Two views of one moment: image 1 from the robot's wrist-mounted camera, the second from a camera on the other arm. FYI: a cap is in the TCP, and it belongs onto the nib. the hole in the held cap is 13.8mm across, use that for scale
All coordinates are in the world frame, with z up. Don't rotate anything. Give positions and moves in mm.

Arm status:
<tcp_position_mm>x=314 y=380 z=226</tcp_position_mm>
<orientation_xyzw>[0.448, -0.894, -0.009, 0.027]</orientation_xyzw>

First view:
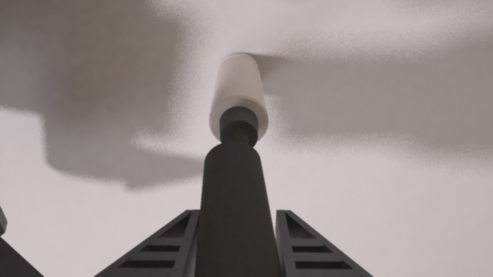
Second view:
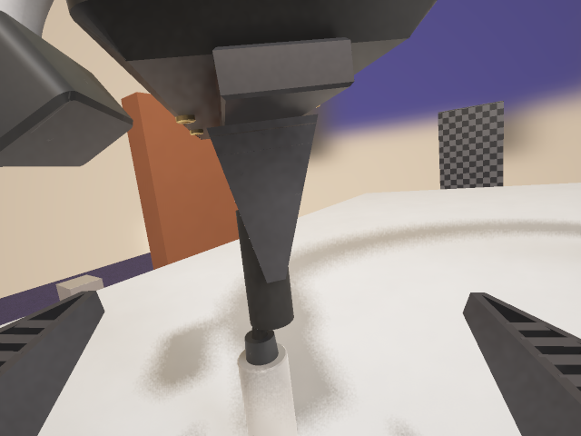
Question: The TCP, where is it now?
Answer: x=314 y=380 z=226
